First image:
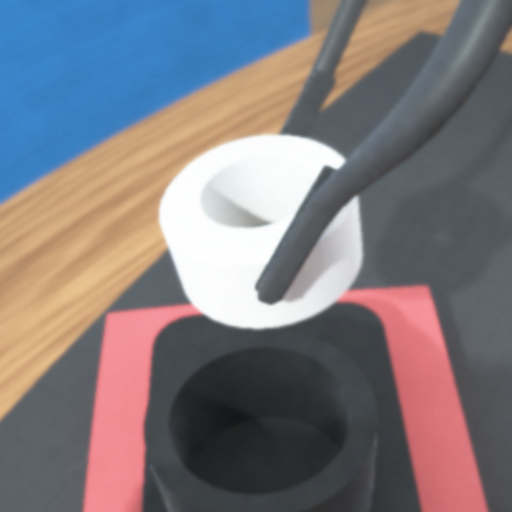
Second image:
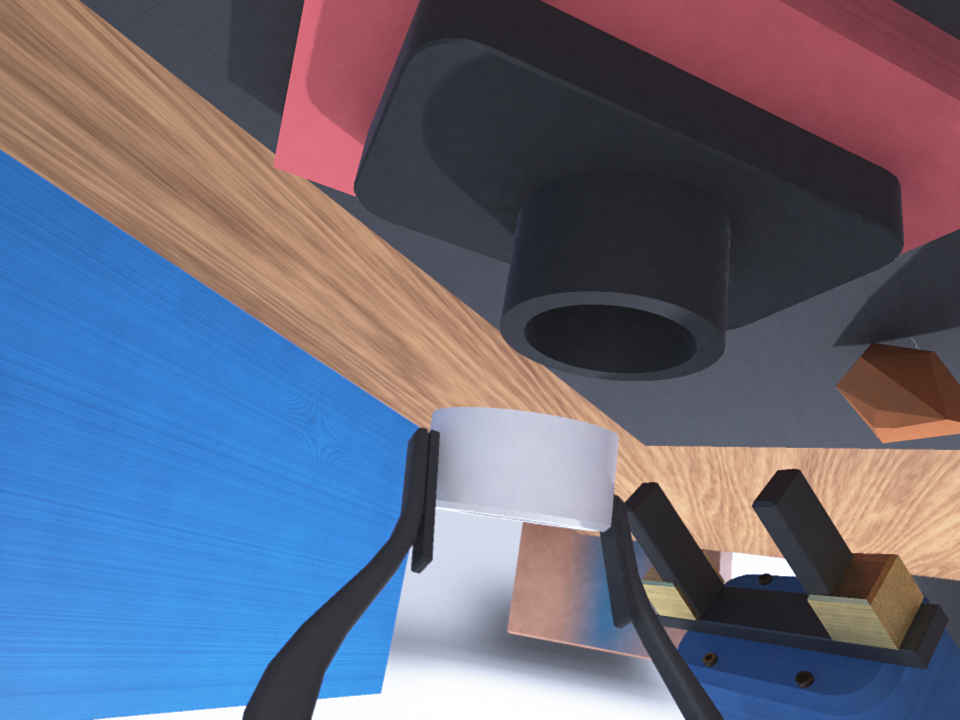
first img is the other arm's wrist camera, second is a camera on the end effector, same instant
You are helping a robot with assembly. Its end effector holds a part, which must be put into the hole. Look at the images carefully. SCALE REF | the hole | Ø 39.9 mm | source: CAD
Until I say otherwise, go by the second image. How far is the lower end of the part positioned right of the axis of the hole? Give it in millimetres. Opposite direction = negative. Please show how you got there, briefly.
Leading end at [524, 427], hole at [608, 342]
Gap along the axis ≈ 26.8 mm
Pushed straight in, it lands at [541, 309]
Its miss has a component of 70.0 px left
Scale that way ≈ 4.47 px/mm
Offset = 70.0 / 4.47 = 15.7 mm
Final answer: -15.7

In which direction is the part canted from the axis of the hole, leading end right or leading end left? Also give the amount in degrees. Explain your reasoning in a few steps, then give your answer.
Leading end at [524, 427]
10 mm back along its center line: [518, 476]
If it were straight, that would be at [517, 475]
The difference has a component of 0.8 px right
At about 5.02 px/mm, that's 0.8 / 5.02 = 0.2 mm
Its rear end leans asin(0.2 / 10) = 1° that way, so its leading end points left
Final answer: 1 deg left

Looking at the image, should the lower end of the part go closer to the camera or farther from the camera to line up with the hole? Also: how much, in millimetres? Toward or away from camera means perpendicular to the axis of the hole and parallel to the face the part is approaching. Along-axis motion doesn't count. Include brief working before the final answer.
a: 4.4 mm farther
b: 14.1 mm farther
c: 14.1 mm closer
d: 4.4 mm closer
The second image: leading end at [524, 427], hole at [608, 342]
The first image: leading end at [270, 257], hole at [258, 415]
Let g be the gap along the axis, d the offset away from the second image's camera, and s the offset to the right in the second image
s ≈ -15.6 mm
In the second image it looks 18.9 mm out along the axis: 0.92 g + 0.39 d + 0.02 s = 18.9
In the first image it looks 7.0 mm across the axis (right is positive): -0.92 d + 0.38 s = 7.0
Solving: g = 26.8 mm, d = -14.1 mm
Final answer: b

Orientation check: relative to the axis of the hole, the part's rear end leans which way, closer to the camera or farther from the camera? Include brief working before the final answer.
Leading end at [524, 427]
10 mm back along its center line: [518, 476]
If it were straight, that would be at [517, 475]
The difference has a component of 1.1 px farther from the camera
At about 0.99 px/mm, that's 1.1 / 0.99 = 1.1 mm
Its rear end leans asin(1.1 / 10) = 6° that way, so its leading end points closer to the camera
Final answer: farther
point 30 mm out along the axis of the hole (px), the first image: [244, 317]
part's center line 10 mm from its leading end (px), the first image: [263, 222]
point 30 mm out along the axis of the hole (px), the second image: [594, 468]
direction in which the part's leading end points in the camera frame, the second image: [0.14, -0.96, 0.24]
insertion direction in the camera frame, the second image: [0.16, -0.93, 0.34]
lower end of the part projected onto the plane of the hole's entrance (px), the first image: [278, 344]

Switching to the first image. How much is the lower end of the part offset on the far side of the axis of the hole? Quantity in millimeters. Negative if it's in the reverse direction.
20.1

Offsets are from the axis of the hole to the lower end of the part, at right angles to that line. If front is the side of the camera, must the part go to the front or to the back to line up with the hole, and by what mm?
To the front, 20.1 mm.
